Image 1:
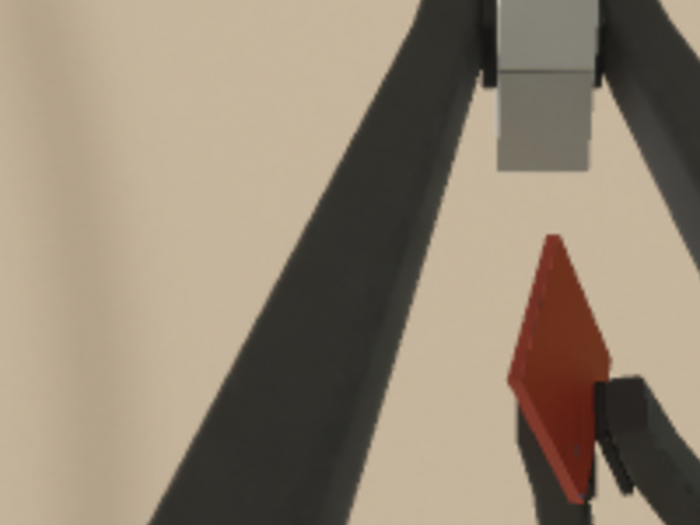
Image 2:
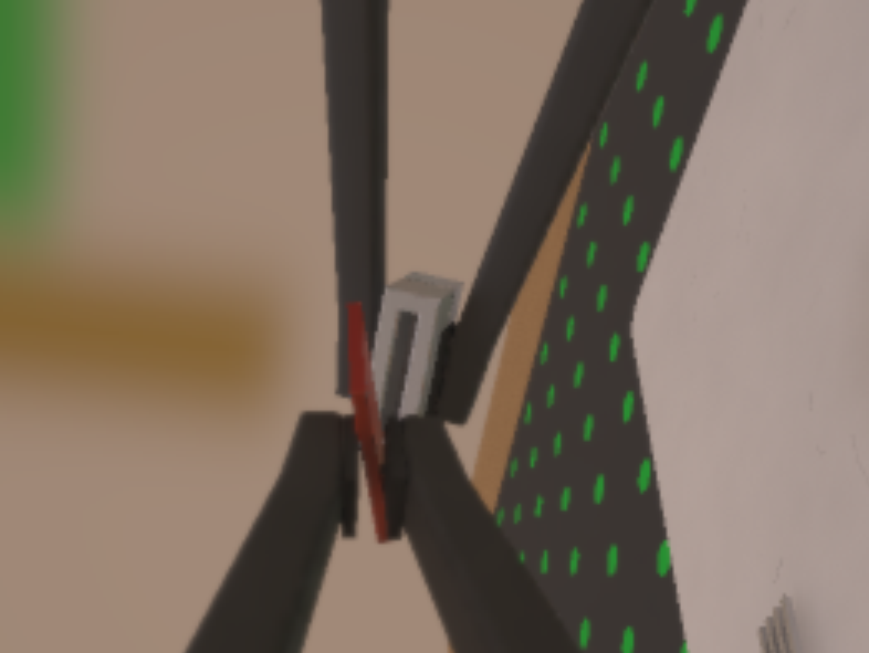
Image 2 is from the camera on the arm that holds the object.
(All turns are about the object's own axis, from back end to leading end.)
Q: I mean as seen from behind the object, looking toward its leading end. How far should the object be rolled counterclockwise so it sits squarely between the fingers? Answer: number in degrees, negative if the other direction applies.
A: -13
